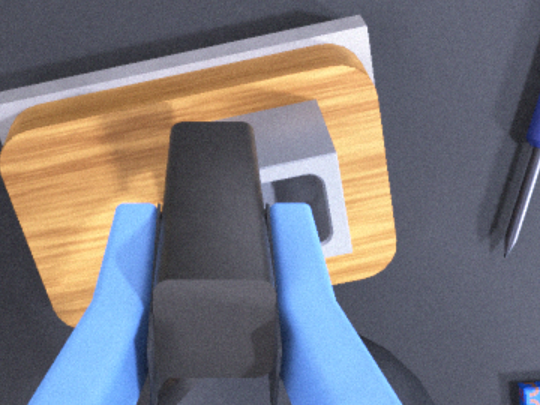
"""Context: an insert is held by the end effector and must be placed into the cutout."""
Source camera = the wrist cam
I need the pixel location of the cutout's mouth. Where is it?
[284, 217]

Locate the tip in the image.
[212, 159]

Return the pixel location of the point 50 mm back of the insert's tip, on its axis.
[213, 289]

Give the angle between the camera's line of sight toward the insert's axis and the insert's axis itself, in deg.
26°

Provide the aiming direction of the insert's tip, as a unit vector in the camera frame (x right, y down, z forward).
[0.00, -0.38, 0.92]

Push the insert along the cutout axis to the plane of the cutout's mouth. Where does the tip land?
[211, 154]

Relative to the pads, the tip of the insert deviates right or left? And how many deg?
0°

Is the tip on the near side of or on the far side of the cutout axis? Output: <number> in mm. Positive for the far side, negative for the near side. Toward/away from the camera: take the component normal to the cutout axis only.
-20.6

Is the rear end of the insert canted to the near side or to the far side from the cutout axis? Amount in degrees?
Near side, 4°

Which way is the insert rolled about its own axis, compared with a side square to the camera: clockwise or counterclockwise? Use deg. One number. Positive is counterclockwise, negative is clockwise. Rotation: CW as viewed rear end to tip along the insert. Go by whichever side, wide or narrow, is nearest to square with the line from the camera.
-1

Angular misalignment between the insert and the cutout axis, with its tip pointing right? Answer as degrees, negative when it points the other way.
2

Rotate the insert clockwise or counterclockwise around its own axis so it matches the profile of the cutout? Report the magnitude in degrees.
Counterclockwise, 12°

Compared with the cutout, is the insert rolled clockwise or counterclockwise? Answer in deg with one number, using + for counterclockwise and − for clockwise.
-12

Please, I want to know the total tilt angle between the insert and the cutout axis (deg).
5°
